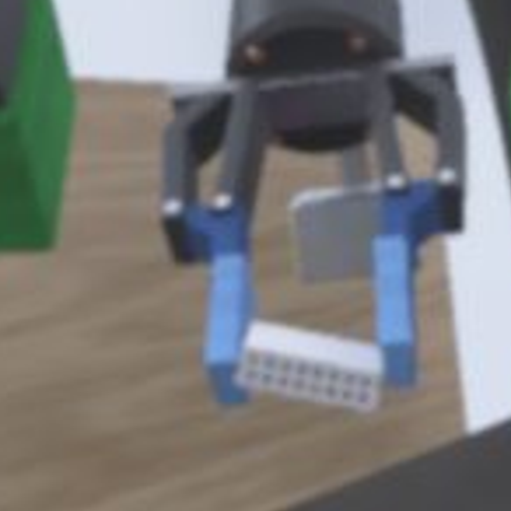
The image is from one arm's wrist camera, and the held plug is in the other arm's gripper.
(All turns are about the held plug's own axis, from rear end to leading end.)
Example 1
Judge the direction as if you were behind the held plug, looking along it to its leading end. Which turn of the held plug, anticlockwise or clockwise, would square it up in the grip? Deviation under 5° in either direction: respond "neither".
clockwise
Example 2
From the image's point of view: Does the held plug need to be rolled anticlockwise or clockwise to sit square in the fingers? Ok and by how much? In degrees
18° anticlockwise
